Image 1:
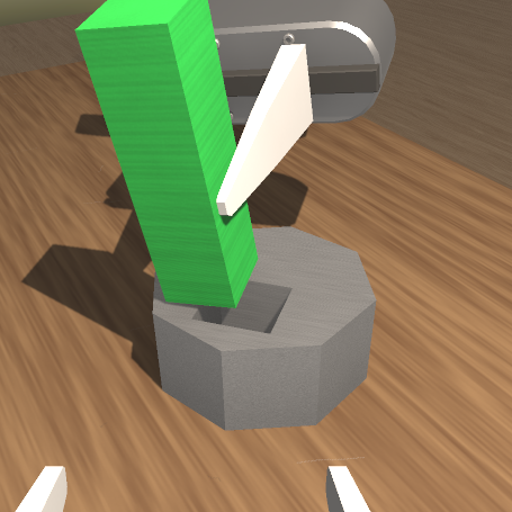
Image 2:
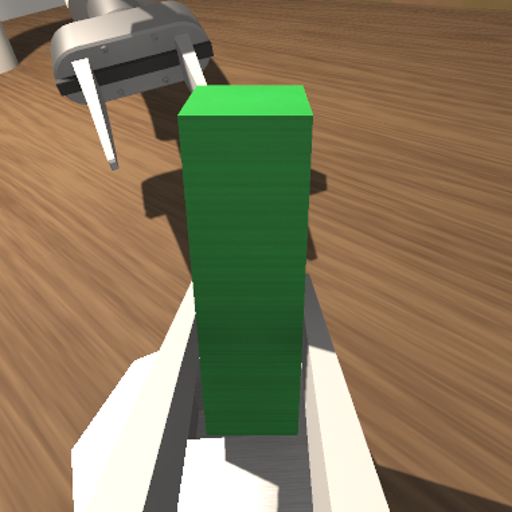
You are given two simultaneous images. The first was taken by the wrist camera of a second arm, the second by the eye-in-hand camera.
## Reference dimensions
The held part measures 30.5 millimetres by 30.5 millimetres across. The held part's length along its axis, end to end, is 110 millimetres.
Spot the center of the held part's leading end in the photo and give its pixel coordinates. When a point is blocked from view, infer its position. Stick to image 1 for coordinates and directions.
[212, 279]

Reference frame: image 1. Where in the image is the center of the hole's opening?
[243, 303]

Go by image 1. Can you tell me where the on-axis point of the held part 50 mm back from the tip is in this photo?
[185, 175]

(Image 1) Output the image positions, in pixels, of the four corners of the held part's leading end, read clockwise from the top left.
[192, 254], [258, 258], [235, 308], [165, 301]

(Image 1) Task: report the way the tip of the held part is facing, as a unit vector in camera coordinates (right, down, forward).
[0.19, 0.70, 0.69]

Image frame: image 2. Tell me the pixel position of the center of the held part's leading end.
[253, 395]

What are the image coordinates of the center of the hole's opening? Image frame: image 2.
[216, 394]

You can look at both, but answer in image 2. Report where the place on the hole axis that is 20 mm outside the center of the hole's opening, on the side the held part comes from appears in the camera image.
[207, 363]

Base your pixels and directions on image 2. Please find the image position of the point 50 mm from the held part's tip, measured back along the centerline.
[251, 285]

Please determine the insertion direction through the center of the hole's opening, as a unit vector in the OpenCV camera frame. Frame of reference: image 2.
[0.10, 0.82, 0.57]

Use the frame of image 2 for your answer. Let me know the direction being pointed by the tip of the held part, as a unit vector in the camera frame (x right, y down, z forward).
[0.00, 0.90, 0.43]

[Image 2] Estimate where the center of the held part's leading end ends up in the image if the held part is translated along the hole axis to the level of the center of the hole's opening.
[255, 404]

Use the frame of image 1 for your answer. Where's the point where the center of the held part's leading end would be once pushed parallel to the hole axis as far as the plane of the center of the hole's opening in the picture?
[213, 290]

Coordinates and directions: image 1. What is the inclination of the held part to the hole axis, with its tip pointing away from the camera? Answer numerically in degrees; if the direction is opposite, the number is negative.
6.2

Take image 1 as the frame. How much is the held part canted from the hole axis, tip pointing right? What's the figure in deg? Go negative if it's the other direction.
8.8

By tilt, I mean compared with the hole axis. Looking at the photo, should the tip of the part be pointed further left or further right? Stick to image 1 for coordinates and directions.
It should be pointed further left.

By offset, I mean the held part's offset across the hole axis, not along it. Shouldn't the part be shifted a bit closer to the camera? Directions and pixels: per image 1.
Yes

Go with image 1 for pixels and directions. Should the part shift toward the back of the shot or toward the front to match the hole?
Toward the front

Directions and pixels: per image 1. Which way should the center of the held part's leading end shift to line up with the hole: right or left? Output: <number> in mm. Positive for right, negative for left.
12.2

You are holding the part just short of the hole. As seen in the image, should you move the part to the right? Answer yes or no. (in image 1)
Yes

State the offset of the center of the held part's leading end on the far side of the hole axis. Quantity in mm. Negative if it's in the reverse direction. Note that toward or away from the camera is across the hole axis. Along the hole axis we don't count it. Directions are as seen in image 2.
-8.9

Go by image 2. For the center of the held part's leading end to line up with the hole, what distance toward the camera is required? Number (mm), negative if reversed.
-8.9

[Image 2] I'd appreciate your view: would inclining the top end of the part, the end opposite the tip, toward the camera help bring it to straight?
Yes

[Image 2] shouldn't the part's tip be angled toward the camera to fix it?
no
